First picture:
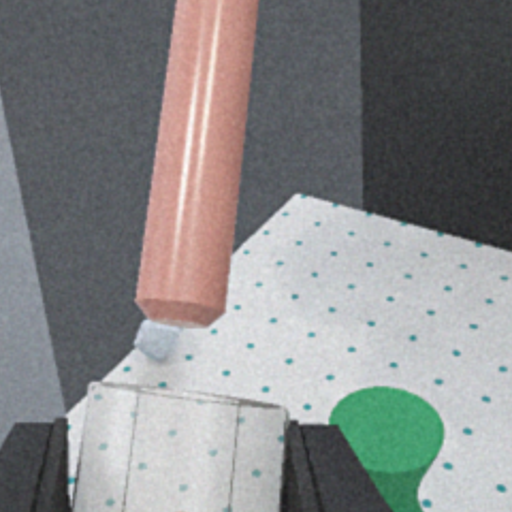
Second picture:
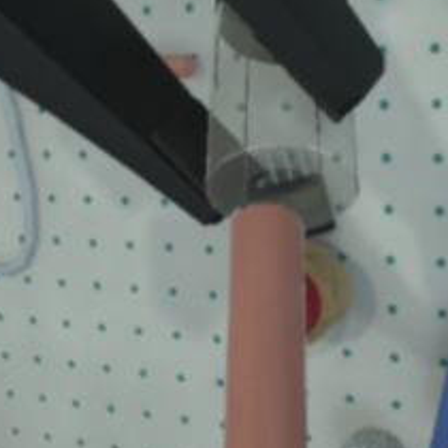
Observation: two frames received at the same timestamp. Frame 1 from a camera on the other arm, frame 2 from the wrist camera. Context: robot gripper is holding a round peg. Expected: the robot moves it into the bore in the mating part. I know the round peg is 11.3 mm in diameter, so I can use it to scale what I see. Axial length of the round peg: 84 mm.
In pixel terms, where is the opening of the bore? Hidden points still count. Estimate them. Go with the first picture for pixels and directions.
[189, 395]
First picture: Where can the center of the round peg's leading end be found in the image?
[178, 323]
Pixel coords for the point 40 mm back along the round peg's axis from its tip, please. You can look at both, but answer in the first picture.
[214, 30]
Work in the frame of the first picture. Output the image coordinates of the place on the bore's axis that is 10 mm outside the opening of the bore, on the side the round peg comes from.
[198, 315]
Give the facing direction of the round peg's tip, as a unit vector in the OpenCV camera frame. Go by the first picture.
[-0.13, 0.93, -0.33]
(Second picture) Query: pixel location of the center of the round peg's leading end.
[267, 214]
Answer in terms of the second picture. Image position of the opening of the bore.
[282, 191]
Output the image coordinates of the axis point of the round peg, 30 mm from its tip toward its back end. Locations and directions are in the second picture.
[265, 394]
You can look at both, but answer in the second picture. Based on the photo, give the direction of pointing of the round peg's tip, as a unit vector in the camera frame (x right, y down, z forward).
[0.00, -0.83, 0.56]
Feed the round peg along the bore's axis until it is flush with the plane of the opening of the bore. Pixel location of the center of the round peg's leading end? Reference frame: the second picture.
[267, 173]
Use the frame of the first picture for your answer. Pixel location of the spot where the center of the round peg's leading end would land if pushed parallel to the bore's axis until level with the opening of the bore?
[170, 391]
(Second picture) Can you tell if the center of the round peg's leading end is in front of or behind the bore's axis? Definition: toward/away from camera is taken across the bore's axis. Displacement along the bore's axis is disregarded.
In front
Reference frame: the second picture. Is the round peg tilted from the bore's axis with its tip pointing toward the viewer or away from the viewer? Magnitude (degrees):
0.0°
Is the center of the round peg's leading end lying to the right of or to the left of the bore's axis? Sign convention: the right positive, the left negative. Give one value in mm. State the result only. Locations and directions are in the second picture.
-2
